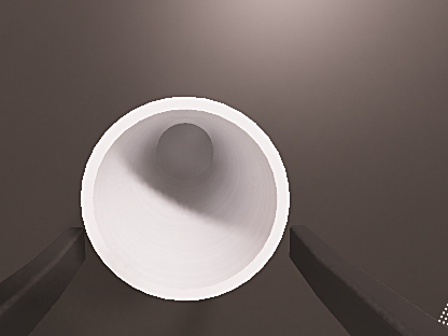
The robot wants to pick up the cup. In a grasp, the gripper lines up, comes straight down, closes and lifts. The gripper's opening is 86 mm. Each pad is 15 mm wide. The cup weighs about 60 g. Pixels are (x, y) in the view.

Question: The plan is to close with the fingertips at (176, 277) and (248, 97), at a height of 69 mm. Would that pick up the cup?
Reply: Yes.
